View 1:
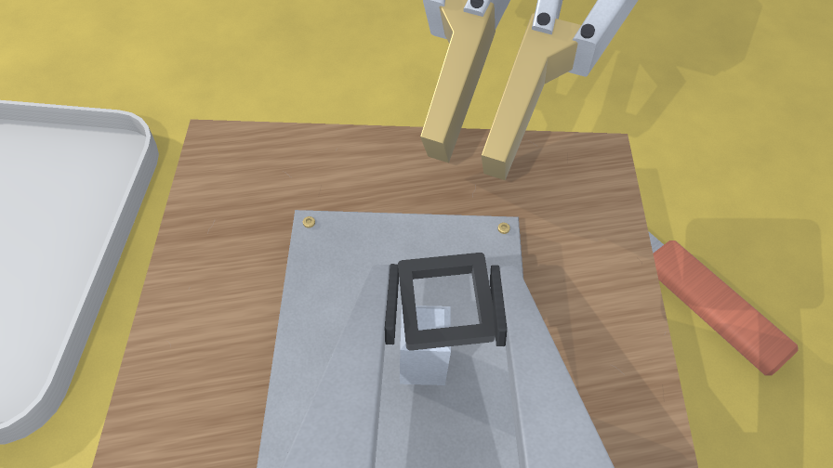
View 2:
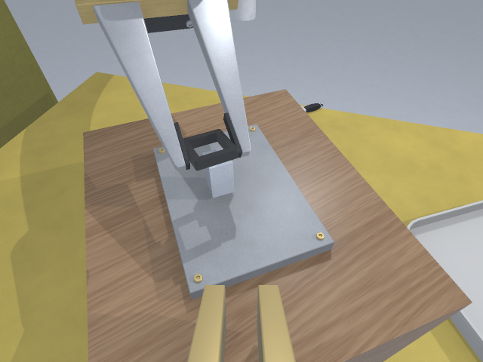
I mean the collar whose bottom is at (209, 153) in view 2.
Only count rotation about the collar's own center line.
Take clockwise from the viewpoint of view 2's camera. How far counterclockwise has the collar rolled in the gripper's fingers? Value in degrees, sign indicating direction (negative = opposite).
7.1
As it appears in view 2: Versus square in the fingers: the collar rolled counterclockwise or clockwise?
counterclockwise
